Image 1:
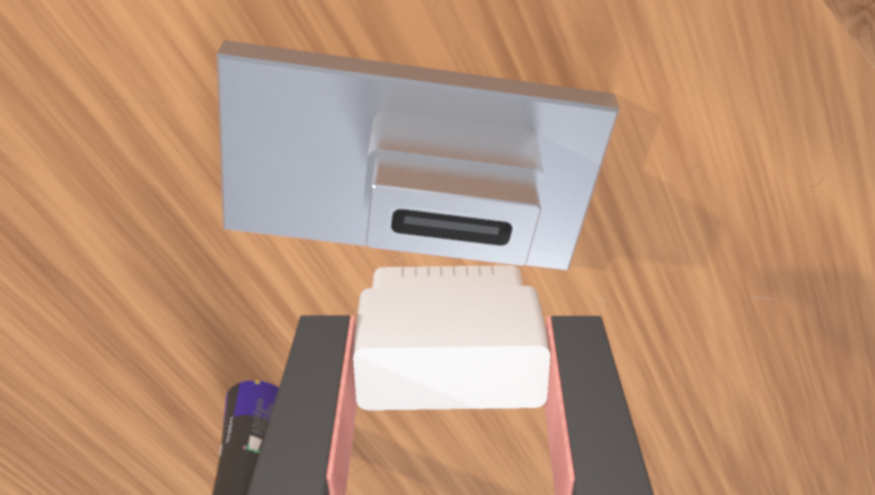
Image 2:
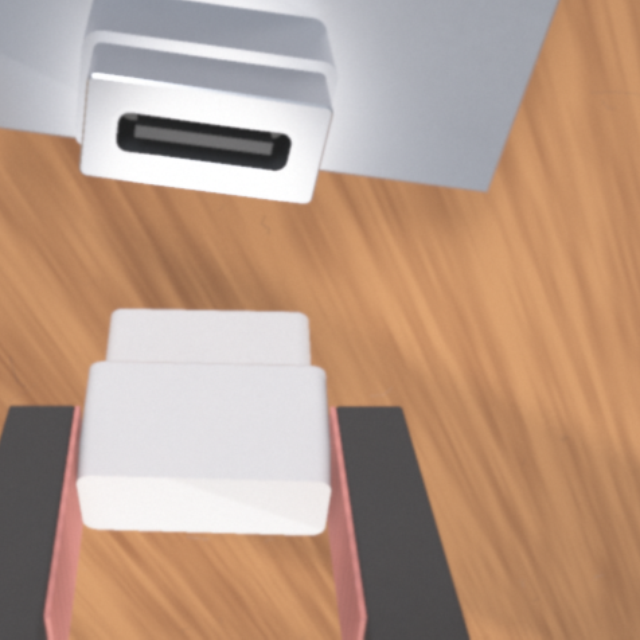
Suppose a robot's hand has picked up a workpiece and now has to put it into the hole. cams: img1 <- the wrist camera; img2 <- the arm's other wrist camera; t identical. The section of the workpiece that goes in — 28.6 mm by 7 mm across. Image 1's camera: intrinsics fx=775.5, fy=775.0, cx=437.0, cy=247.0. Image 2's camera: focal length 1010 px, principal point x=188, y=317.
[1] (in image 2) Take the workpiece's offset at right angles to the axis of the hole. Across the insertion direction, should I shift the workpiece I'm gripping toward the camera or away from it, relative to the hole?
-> I should shift it toward the camera.
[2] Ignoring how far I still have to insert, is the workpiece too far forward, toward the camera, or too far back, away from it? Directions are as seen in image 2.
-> It's too far back.
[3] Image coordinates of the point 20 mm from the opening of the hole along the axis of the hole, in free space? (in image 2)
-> x=203, y=206
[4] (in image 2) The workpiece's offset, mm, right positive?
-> 0.9 mm
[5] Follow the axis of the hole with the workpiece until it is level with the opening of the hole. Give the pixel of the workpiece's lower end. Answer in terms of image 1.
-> x=447, y=186
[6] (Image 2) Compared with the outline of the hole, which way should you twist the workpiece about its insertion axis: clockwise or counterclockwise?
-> Twist it clockwise.
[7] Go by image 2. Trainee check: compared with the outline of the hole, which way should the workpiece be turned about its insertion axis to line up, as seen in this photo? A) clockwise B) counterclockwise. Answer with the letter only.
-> A
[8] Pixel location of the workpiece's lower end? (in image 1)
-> x=447, y=281
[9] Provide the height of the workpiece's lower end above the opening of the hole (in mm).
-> 33.9 mm
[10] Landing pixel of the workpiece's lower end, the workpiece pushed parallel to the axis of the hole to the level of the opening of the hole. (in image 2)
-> x=209, y=203
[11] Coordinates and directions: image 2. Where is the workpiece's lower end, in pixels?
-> x=209, y=325
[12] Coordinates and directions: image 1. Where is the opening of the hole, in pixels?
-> x=451, y=227
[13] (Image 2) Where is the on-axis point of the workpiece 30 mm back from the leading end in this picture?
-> x=203, y=502
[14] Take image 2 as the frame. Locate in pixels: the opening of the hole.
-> x=203, y=142
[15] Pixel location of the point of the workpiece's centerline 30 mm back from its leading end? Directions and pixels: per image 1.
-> x=451, y=376
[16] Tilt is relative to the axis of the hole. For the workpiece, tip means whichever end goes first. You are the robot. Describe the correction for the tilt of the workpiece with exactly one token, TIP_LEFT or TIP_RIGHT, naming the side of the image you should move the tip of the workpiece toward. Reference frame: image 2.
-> TIP_LEFT
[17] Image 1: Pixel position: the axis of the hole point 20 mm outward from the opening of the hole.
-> x=451, y=281
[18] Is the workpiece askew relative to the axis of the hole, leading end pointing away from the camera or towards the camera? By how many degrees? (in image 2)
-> towards, 9 degrees
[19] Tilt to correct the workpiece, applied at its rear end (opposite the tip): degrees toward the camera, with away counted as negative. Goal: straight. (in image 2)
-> 9°
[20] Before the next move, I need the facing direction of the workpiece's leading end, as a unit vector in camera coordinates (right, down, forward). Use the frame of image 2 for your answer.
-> [0.04, -0.74, 0.68]
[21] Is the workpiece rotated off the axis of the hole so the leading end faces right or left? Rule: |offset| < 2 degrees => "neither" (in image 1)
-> neither
